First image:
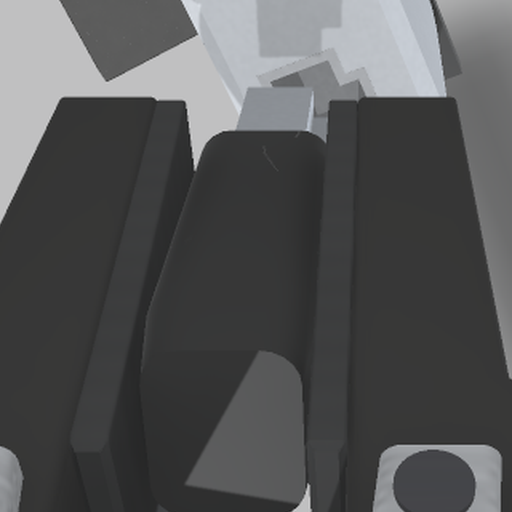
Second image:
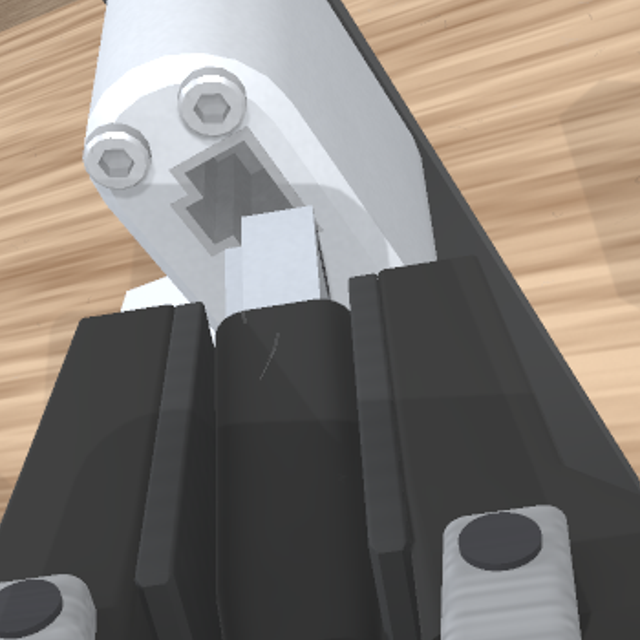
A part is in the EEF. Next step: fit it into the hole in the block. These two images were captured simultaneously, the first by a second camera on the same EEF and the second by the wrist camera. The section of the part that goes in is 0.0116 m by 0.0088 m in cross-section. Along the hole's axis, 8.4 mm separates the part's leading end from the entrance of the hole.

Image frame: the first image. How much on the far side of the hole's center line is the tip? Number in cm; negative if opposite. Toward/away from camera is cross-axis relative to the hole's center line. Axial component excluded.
-0.1
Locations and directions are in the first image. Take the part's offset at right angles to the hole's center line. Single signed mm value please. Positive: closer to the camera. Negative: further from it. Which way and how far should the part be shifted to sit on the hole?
-1
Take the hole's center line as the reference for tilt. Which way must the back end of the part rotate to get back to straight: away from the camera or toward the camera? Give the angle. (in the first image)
Away from the camera, 2°
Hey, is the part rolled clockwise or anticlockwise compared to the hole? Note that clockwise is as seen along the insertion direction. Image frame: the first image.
Clockwise
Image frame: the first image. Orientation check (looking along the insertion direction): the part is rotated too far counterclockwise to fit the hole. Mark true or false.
False
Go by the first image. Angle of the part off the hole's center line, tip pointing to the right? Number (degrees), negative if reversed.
+1
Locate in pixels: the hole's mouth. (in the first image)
[320, 116]
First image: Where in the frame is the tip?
[282, 138]
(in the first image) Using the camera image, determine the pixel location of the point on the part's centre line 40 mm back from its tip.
[239, 360]
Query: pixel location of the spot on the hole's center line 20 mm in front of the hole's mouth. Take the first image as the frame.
[313, 205]
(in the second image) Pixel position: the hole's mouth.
[247, 200]
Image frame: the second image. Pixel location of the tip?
[287, 258]
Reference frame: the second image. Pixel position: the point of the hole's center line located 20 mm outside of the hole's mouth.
[246, 331]
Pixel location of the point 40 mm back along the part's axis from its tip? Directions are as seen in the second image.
[308, 598]
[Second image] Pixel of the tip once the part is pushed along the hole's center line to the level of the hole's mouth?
[286, 207]
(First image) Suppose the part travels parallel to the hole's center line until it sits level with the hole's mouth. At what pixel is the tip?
[287, 104]
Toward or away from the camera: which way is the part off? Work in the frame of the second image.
Away from the camera
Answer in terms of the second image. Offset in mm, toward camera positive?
-1 mm
